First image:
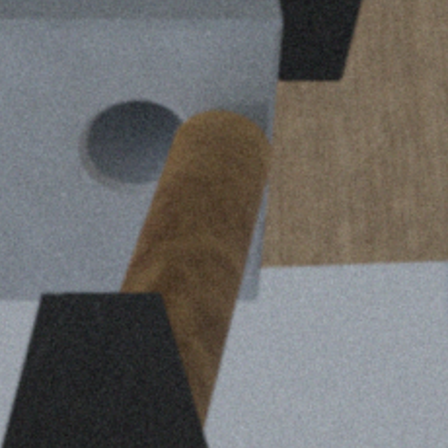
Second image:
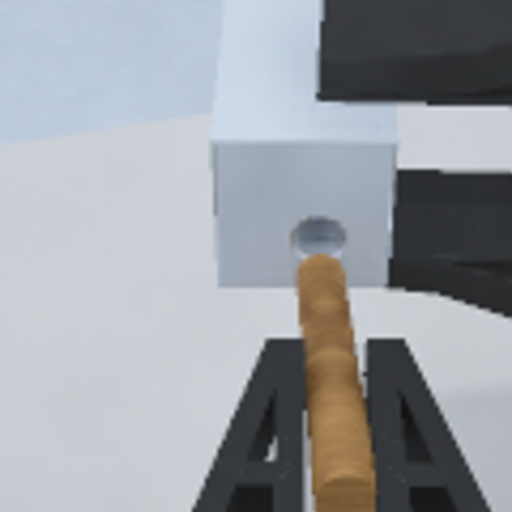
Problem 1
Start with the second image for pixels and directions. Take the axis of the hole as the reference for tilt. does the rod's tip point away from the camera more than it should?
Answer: yes
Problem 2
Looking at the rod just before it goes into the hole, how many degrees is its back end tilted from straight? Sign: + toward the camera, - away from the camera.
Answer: +14°
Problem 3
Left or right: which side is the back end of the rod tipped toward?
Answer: Right
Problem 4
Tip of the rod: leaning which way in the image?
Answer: Left
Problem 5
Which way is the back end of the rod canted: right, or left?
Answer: It's canted right.
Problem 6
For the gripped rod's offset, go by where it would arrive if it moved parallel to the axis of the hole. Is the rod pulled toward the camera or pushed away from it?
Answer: pushed
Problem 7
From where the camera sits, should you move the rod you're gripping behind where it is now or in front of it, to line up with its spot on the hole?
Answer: In front
